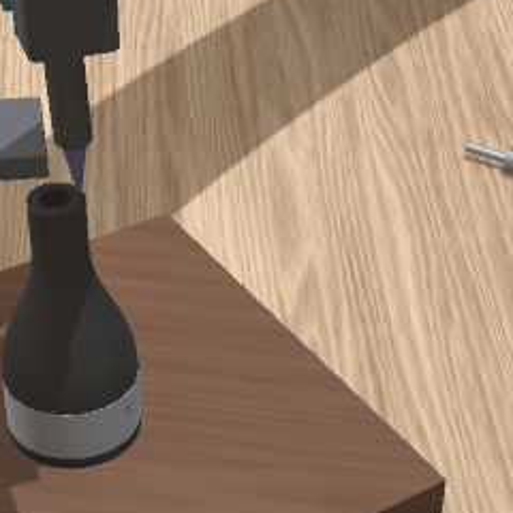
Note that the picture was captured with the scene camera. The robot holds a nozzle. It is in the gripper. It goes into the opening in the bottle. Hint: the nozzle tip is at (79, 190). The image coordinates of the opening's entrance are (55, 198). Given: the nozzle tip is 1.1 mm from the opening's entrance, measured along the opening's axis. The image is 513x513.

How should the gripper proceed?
Tilt the nozzle's top 2° right and 6° farther from the camera, pivoting on its tip. Shift the nozzle 6 mm left and 1 mm closer to the camera. Then slide it straight in.
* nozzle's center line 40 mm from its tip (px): (64, 64)
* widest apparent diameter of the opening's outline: 34 px
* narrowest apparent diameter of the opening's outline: 19 px
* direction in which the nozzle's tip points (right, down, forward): [-0.04, 0.65, 0.76]
